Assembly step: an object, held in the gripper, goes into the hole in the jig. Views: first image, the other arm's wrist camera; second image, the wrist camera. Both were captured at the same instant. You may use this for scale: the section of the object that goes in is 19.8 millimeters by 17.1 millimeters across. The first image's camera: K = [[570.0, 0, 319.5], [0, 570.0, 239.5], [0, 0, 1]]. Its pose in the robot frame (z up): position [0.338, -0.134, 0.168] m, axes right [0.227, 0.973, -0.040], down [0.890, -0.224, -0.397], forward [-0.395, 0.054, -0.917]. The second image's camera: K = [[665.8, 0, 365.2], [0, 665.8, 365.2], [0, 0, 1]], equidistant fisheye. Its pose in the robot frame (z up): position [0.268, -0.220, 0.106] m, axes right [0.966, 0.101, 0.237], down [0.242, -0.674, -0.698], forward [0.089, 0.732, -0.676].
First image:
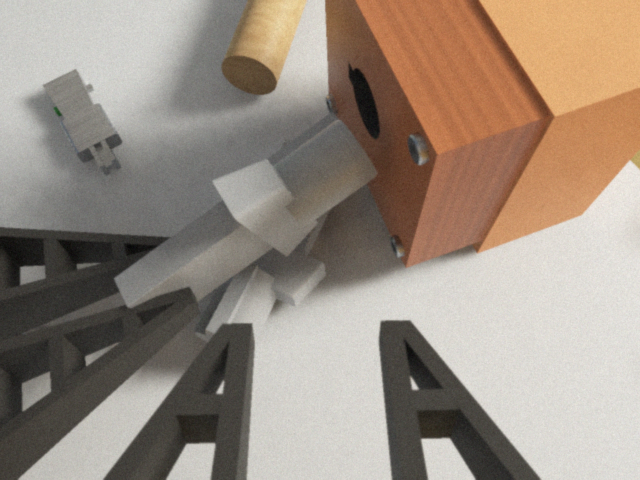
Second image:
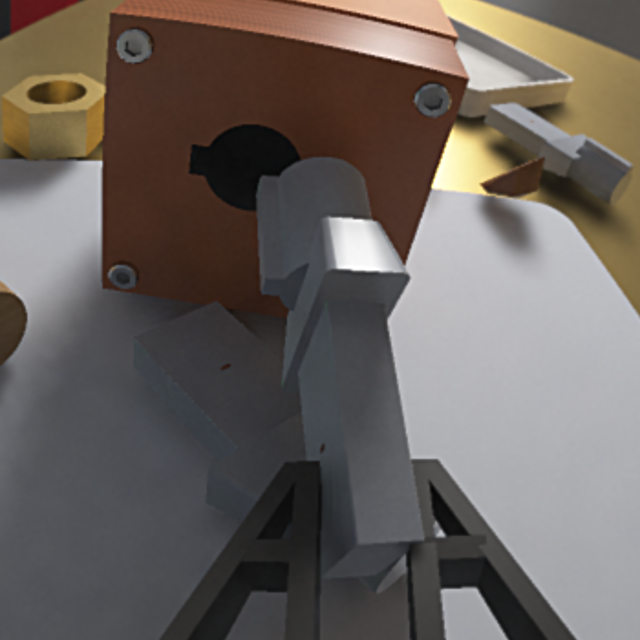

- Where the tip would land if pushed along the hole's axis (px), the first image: [385, 137]
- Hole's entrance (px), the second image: [252, 169]
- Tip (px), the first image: [358, 146]
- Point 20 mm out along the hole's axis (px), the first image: [294, 127]
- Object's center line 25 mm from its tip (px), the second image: [332, 300]

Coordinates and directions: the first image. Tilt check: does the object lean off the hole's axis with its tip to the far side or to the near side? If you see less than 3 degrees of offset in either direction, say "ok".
Near side

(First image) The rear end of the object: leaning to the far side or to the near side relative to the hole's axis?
Far side

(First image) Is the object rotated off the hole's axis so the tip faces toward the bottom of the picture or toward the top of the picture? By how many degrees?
17 degrees up

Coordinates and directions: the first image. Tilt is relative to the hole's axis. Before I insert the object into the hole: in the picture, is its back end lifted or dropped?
Dropped
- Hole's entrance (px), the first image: [365, 104]

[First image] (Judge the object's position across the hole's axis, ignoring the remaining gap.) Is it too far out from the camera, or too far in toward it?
Too far in toward the camera, 9 mm.
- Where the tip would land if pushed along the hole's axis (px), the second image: [320, 170]
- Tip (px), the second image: [319, 188]

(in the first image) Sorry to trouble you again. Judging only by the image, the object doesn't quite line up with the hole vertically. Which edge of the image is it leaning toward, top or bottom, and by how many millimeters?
Bottom, 10 mm

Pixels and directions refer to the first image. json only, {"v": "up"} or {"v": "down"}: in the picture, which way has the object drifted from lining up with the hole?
{"v": "down"}
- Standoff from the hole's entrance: 7 mm
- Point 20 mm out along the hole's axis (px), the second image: [238, 223]
